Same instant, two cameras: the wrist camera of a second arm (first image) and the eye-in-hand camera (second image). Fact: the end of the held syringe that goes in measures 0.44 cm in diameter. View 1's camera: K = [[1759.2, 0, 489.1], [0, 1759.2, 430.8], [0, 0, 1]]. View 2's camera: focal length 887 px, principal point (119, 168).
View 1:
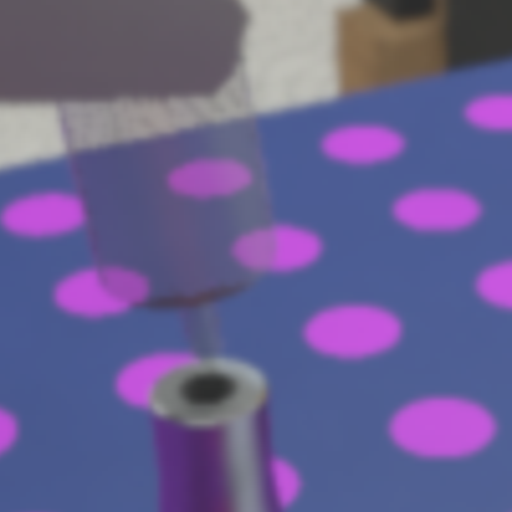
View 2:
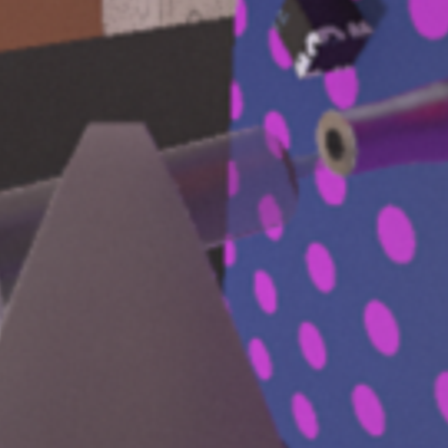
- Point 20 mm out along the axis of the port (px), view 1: (191, 222)
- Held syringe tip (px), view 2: (318, 161)
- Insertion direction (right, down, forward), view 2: [0.94, -0.19, 0.30]
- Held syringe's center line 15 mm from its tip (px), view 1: (182, 232)

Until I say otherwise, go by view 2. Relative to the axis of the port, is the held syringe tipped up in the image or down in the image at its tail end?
Down

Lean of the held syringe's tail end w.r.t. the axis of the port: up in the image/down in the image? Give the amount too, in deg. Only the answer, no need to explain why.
3° down
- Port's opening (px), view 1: (208, 388)
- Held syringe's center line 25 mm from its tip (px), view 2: (205, 194)

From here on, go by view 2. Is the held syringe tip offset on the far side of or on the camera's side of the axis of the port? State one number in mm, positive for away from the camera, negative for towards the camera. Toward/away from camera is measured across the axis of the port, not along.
3.6
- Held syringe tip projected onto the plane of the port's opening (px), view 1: (208, 366)
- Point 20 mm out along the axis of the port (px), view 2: (238, 164)
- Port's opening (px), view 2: (334, 144)
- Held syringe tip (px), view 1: (207, 351)
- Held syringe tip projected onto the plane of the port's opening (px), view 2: (327, 159)
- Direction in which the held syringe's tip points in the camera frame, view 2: [0.90, -0.24, 0.37]
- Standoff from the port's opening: 1.9 mm

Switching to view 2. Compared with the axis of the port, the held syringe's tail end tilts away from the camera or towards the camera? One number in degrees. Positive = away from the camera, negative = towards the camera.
-4

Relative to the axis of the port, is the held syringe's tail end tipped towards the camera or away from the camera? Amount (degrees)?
4° towards

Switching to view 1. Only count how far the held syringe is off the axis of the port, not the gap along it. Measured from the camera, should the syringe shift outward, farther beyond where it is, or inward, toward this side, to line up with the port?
Inward
